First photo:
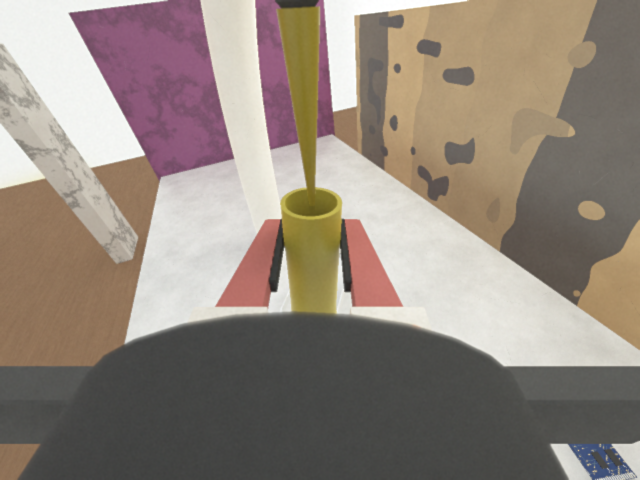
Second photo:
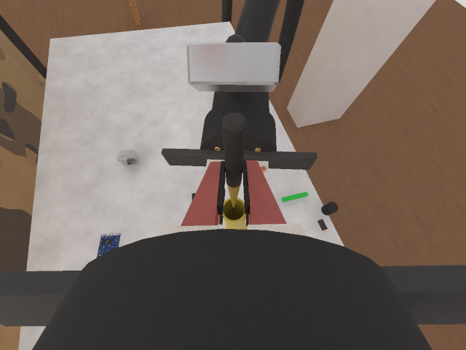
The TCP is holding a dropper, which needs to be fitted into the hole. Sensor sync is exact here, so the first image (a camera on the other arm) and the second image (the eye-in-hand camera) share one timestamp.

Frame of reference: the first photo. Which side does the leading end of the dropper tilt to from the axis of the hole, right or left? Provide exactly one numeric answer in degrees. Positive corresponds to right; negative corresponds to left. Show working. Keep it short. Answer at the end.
Leading end at x=312, y=204
30 mm back along its center line: x=303, y=88
If it were straight, that would be at x=309, y=87
The difference has a component of 5.6 px left
At about 4.59 px/mm, that's 5.6 / 4.59 = 1.2 mm
Its rear end leans asin(1.2 / 30) = 2° that way, so its leading end points right
Final answer: 2

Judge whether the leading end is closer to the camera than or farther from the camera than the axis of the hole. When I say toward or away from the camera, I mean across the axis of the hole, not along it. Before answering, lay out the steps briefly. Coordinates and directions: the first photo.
The first photo: leading end at x=312, y=204, hole at x=311, y=201
The second photo: leading end at x=233, y=206, hole at x=233, y=209
Let g be the gap along the axis, d the offset away from the first photo's camera, and s the offset to the right in the first photo
s ≈ 0.2 mm
In the first photo it looks -0.8 mm out along the axis: 0.86 g + 0.51 d = -0.8
In the second photo it looks 1.9 mm out along the axis: 0.27 g - 0.95 d + 0.15 s = 1.9
Solving: g = 0.2 mm, d = -1.9 mm
Final answer: closer

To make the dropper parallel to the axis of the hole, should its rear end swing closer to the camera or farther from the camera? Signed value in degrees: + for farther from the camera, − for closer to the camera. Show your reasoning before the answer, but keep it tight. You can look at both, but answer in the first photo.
If it were straight, the dropper would be seen about 59° from end-on
It's seen about 56° from end-on
Its rear end leans 59 - 56 = 3° closer to the camera, so its leading end points farther from the camera
Final answer: 3
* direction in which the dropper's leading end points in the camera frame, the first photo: [0.04, 0.75, 0.66]
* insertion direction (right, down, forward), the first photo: [0.00, 0.78, 0.63]
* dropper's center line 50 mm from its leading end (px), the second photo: x=233, y=174
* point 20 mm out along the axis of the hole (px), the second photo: x=232, y=200
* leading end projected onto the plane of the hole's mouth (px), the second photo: x=233, y=206
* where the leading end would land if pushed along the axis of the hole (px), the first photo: x=312, y=205

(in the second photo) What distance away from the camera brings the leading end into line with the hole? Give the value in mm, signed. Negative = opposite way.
-1.9
